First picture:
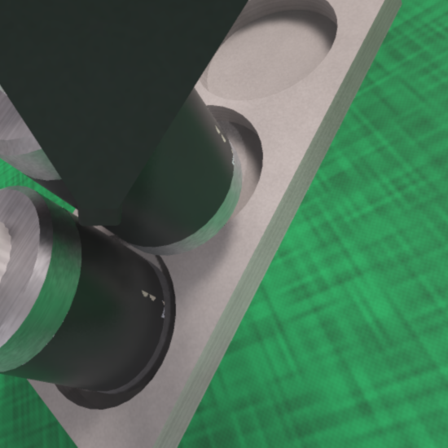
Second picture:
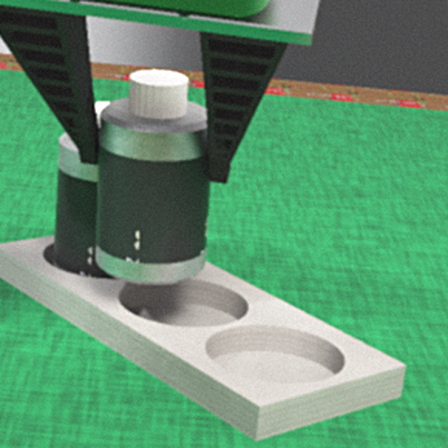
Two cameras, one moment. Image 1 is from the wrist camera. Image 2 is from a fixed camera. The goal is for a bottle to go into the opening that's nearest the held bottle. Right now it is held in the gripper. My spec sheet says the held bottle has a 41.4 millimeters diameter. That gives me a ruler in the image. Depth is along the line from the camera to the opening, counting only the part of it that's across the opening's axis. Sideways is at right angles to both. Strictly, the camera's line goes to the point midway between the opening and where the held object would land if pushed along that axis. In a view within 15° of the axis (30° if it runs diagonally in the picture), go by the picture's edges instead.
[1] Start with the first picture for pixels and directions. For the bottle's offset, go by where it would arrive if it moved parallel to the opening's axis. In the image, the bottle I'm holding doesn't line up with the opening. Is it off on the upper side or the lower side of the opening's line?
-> lower
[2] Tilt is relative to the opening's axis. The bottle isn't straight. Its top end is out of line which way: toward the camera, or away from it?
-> toward
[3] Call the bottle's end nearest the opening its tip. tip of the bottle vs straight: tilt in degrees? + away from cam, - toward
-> +3°
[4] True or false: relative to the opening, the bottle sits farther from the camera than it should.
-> False
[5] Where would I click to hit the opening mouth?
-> (187, 167)
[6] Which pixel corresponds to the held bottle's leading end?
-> (174, 187)
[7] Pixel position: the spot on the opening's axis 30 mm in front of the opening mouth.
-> (140, 119)
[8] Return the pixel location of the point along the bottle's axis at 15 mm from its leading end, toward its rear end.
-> (150, 164)
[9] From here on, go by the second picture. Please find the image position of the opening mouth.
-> (183, 301)
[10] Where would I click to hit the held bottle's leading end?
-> (150, 265)
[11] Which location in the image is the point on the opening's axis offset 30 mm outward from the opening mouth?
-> (190, 227)
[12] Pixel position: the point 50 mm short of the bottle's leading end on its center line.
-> (156, 138)
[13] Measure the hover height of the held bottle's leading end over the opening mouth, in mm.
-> 12.5 mm
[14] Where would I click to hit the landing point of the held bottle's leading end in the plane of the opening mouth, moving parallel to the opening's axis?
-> (148, 295)
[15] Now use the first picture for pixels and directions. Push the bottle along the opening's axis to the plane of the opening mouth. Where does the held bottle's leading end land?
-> (193, 204)
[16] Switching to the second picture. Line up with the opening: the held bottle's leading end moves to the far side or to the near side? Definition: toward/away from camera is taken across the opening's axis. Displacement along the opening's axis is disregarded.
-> Near side
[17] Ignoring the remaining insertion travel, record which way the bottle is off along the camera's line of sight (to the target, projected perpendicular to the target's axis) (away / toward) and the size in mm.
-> Away, 2.7 mm
